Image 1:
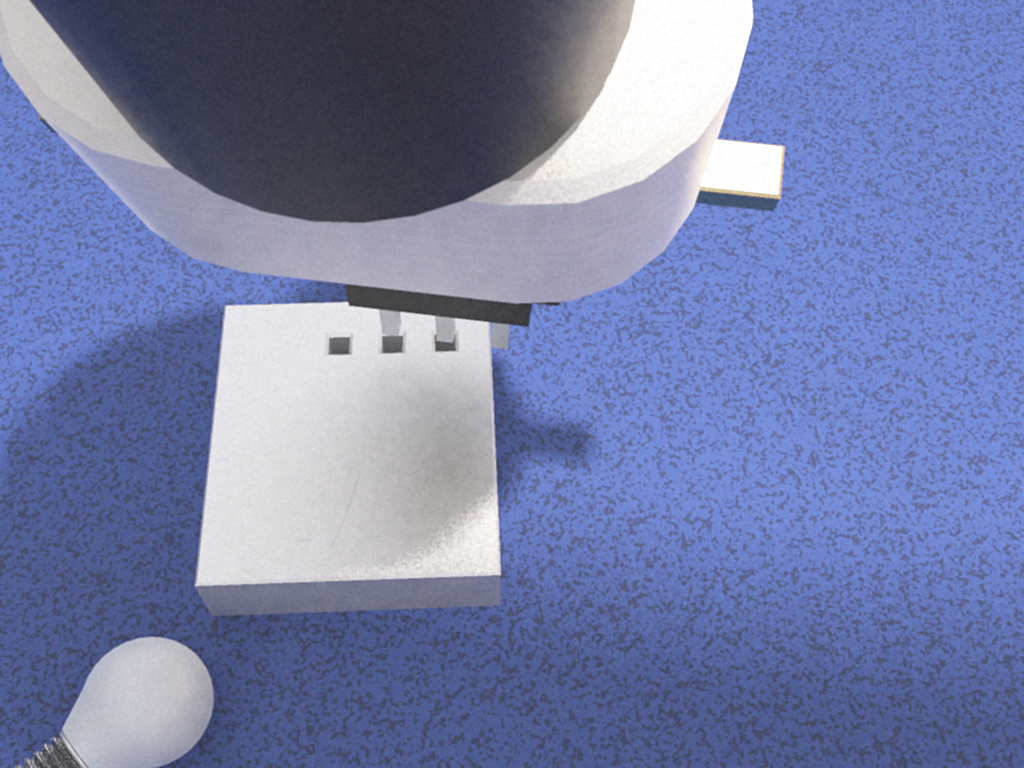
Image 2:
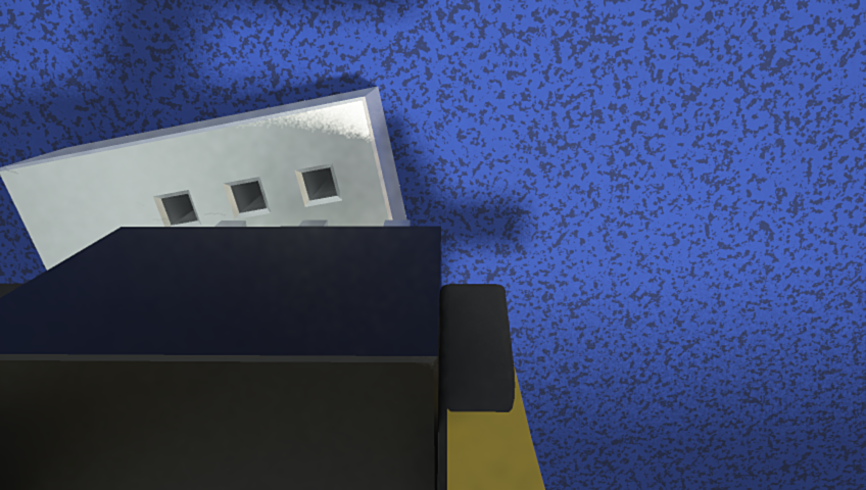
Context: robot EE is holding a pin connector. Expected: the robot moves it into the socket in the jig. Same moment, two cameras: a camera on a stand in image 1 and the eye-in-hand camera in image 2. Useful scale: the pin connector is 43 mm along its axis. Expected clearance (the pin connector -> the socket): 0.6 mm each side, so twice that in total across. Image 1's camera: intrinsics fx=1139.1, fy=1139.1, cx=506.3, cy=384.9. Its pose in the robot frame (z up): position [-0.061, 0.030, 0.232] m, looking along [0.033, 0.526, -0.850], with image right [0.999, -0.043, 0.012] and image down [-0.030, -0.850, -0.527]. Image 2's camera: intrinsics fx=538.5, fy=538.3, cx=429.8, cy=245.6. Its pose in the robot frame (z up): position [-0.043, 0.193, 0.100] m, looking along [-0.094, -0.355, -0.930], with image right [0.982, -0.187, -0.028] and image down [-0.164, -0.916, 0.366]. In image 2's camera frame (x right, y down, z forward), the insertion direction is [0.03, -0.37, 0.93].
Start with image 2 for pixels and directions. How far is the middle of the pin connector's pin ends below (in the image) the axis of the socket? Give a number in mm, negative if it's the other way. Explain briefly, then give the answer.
Tip at [316, 231], socket at [247, 198]
Gap along the axis ≈ 9.2 mm
Pushed straight in, it lands at [329, 212]
Its miss has a component of 13.5 px toward the bottom of the picture
Scale that way ≈ 5.94 px/mm
Offset = 13.5 / 5.94 = 2.3 mm
=> 2.3

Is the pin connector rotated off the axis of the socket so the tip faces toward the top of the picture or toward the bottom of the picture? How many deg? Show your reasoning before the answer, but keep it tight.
Tip at [316, 231]
30 mm back along its center line: [245, 339]
If it were straight, that would be at [245, 339]
The difference has a component of 0.0 px toward the top of the picture
At about 9.24 px/mm, that's 0.0 / 9.24 = 0.0 mm
Its back end leans asin(0.0 / 30) = 0° that way
=> 0°

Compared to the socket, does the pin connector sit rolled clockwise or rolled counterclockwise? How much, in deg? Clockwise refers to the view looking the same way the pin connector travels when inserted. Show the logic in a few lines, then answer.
Across its tip, its midline runs from [223, 232] to [410, 231]
Matched to the socket, that would run from [227, 247] to [408, 215]
So it's rolled about 10° clockwise
=> 10° clockwise
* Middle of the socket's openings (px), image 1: [392, 342]
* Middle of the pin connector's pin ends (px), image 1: [446, 334]
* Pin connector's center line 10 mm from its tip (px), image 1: [444, 308]
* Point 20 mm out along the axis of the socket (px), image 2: [192, 243]
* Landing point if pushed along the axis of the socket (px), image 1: [447, 358]
